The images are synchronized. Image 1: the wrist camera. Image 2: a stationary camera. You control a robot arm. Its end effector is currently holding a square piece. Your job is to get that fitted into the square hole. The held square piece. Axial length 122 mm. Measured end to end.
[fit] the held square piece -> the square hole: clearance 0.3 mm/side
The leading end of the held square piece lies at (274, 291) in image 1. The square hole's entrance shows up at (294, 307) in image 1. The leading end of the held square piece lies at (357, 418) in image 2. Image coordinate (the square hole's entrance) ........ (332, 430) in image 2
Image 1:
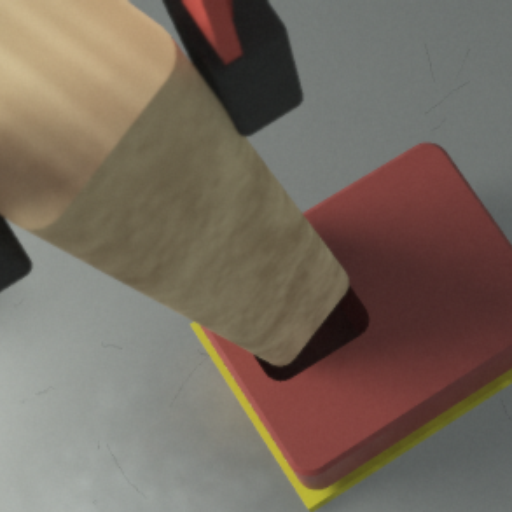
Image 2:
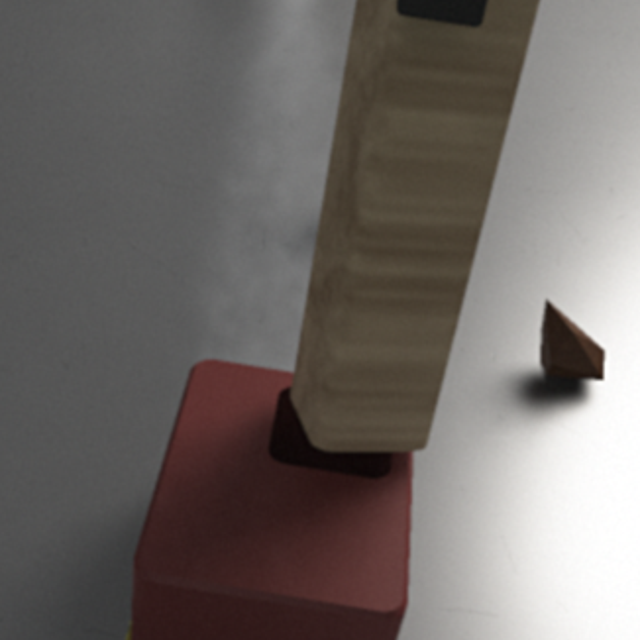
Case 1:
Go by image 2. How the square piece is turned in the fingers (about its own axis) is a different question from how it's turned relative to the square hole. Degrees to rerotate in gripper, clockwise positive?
+18°
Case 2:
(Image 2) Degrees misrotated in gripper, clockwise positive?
-18°
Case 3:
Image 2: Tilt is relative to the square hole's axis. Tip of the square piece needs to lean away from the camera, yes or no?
Yes
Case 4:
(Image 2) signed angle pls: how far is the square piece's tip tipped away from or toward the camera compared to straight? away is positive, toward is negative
-10°
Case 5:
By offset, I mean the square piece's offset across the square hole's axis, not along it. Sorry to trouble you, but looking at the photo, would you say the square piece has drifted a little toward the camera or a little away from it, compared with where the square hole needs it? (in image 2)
away
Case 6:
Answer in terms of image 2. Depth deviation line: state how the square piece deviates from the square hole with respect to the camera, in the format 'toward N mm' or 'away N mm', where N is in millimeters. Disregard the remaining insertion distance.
away 2.4 mm
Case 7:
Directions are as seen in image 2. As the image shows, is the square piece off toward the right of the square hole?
Yes
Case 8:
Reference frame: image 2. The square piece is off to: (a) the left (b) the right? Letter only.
b
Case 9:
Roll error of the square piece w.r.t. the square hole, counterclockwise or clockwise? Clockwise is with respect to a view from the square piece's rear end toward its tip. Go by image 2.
Counterclockwise
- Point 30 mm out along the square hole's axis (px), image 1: (284, 268)
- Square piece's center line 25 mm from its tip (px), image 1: (246, 267)
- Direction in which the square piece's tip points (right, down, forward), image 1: [0.11, 0.09, 0.99]
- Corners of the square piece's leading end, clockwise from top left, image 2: (286, 388), (394, 389), (432, 450), (315, 451)
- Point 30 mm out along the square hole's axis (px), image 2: (353, 329)
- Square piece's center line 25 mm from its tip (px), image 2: (376, 324)
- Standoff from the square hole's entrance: 3.2 mm
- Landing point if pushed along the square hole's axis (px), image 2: (355, 428)
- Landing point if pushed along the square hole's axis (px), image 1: (275, 294)
